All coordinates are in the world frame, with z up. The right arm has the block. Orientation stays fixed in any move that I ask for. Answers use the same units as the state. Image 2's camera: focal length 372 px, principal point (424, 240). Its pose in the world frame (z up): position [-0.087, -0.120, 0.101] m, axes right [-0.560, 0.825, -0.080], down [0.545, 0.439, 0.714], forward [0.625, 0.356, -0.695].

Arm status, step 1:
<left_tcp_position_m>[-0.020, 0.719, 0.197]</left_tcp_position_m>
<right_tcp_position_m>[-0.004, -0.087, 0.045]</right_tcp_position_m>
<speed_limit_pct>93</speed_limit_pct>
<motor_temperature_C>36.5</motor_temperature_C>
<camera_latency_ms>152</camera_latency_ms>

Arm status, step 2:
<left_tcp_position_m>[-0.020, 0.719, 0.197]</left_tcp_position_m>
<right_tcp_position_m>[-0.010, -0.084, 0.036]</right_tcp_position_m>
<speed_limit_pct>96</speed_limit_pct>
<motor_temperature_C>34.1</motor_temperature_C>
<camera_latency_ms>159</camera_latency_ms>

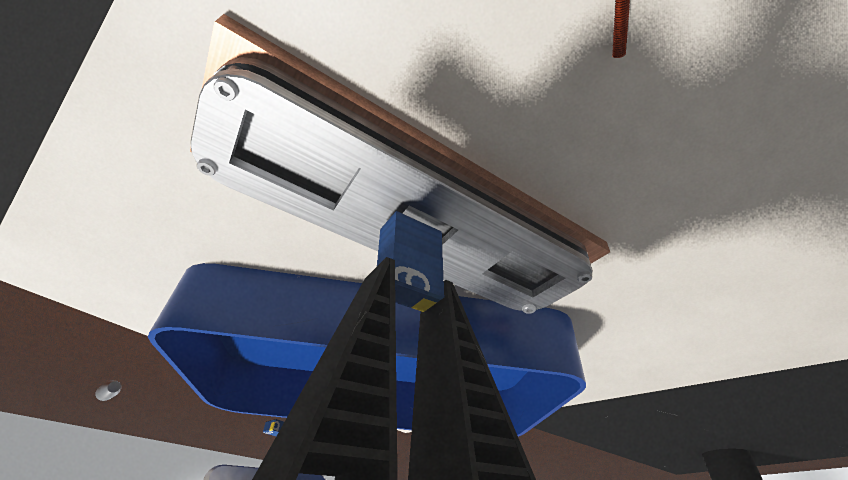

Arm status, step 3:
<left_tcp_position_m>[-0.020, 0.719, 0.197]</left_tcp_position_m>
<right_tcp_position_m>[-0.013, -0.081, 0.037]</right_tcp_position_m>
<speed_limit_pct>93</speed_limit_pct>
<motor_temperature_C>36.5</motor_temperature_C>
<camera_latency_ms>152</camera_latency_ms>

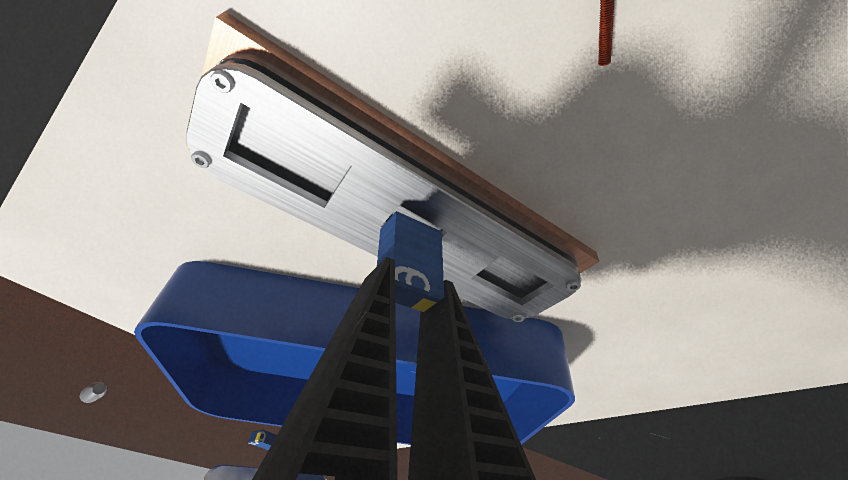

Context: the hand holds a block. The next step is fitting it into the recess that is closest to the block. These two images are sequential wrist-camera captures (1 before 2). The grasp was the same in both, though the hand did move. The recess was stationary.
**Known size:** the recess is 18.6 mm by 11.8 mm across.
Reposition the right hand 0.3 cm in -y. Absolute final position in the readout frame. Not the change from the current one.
[-0.013, -0.084, 0.037]
